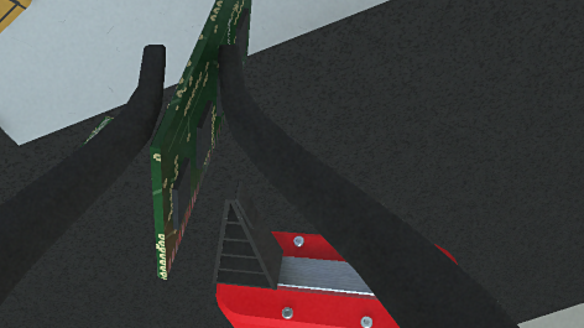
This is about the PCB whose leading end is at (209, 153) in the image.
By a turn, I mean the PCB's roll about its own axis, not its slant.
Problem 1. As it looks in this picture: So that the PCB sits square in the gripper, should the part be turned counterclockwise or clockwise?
Counterclockwise
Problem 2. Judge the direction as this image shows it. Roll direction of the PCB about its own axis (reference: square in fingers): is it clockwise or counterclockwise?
Clockwise
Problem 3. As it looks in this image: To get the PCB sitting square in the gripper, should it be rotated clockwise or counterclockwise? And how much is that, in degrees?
Counterclockwise, 17°
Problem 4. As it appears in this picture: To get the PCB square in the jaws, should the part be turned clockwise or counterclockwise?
Counterclockwise
